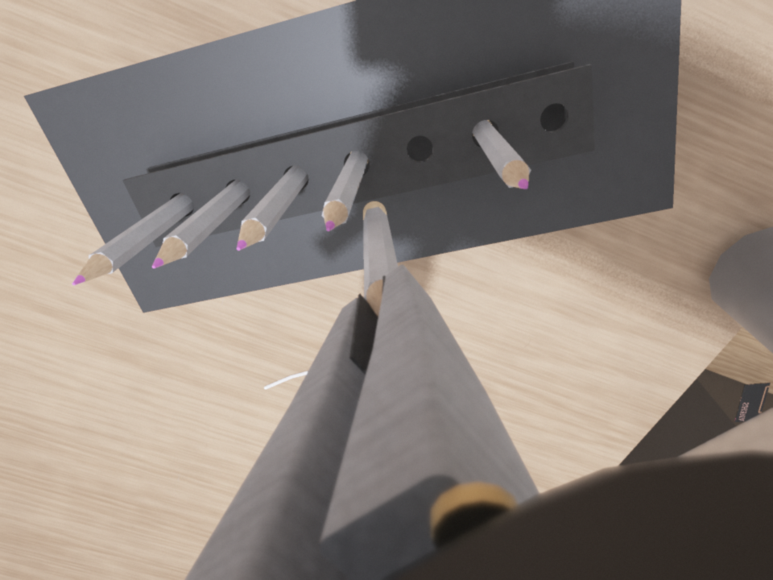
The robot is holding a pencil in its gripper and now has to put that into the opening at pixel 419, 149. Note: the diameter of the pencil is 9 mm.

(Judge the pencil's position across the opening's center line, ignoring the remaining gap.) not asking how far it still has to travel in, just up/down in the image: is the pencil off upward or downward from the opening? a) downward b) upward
a
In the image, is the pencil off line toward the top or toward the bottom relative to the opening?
Toward the bottom
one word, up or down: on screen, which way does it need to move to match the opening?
up
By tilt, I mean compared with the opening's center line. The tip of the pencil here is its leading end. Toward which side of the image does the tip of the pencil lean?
Left
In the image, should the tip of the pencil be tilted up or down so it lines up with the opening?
up
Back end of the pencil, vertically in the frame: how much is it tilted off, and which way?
7°, up
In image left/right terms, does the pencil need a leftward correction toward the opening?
No
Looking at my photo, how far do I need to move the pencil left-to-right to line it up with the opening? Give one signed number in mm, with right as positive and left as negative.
+17.4 mm
